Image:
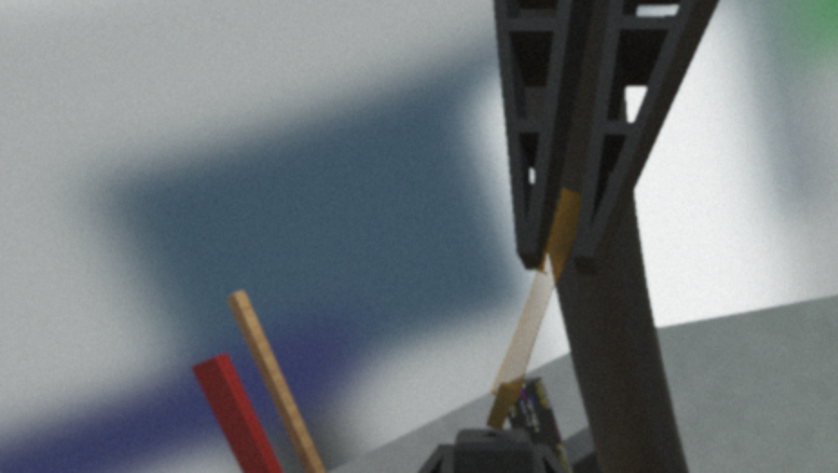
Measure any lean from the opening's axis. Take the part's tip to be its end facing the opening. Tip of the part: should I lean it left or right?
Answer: Right.
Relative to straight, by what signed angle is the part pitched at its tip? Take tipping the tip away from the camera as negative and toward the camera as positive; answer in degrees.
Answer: -4°
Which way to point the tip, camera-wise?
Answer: Toward the camera.
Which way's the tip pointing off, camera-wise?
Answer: Away from the camera.
